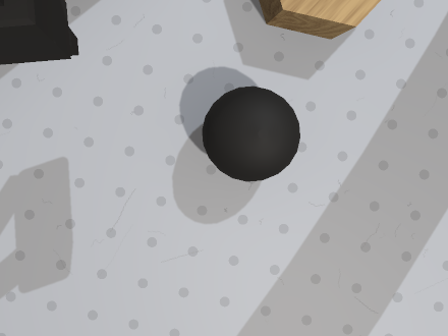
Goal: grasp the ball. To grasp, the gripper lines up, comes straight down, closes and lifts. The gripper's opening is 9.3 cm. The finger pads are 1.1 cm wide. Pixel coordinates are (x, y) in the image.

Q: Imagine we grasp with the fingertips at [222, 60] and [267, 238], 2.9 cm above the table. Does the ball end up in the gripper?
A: Yes.
